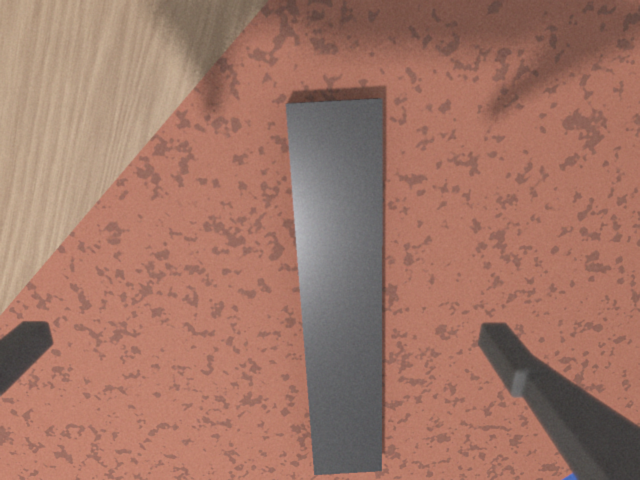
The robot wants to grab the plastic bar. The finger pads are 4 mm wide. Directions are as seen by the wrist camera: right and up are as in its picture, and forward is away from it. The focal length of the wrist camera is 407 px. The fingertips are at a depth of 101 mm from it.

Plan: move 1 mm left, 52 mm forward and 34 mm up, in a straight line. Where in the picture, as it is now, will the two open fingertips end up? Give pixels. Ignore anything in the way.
(143, 208) and (423, 211)

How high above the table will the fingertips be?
51 mm

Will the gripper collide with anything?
No.
